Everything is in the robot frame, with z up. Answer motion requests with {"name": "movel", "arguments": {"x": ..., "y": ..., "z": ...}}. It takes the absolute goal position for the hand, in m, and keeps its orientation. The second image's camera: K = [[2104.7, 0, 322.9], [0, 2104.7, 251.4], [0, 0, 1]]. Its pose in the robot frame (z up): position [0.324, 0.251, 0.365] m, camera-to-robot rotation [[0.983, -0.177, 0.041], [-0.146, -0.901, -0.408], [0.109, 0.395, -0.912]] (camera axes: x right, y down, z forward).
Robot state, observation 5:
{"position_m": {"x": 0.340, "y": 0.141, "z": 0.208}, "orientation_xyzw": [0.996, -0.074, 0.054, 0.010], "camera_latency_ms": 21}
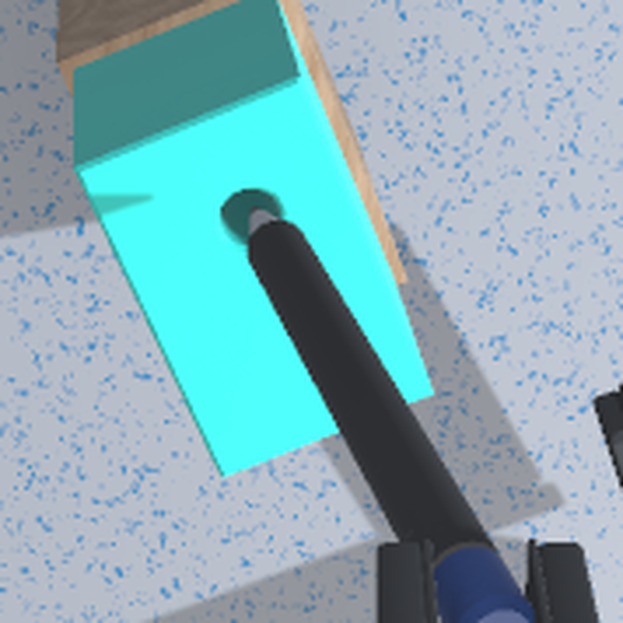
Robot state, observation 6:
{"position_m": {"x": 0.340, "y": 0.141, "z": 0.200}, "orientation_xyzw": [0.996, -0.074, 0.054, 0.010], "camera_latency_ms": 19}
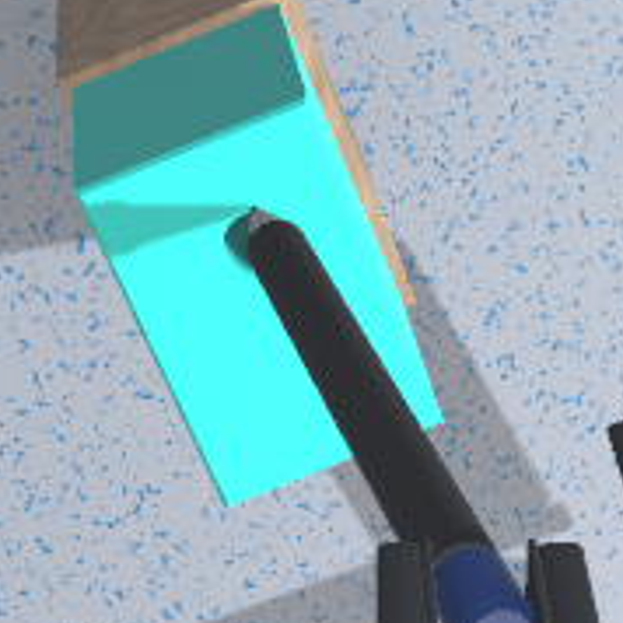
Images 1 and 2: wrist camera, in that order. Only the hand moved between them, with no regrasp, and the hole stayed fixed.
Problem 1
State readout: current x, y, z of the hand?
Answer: {"x": 0.340, "y": 0.141, "z": 0.200}

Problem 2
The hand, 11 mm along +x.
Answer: {"name": "movel", "arguments": {"x": 0.351, "y": 0.141, "z": 0.200}}

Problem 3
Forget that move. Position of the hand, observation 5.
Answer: {"x": 0.340, "y": 0.141, "z": 0.208}

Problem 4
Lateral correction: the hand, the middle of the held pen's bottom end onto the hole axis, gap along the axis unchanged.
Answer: {"name": "movel", "arguments": {"x": 0.339, "y": 0.136, "z": 0.200}}
